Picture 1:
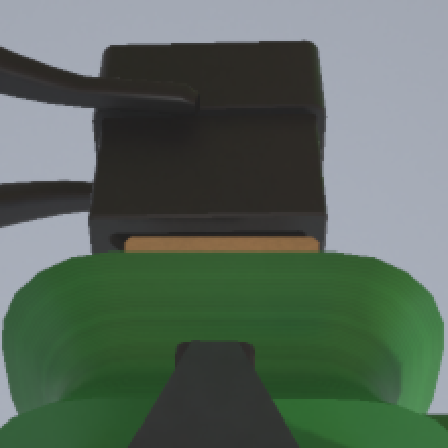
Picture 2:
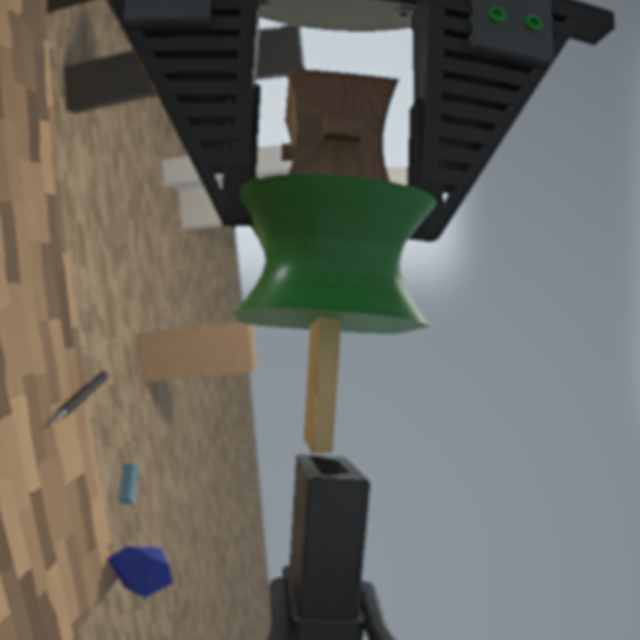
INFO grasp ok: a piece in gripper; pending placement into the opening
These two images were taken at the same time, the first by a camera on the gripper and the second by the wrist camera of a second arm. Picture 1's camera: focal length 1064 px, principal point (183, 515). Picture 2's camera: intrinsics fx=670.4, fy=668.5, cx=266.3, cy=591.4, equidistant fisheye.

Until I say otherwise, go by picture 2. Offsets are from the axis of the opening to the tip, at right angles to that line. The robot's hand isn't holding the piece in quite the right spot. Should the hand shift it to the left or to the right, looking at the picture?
It should shift it to the right.
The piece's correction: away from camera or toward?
Toward the camera.
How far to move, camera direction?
1.7 mm toward the camera.
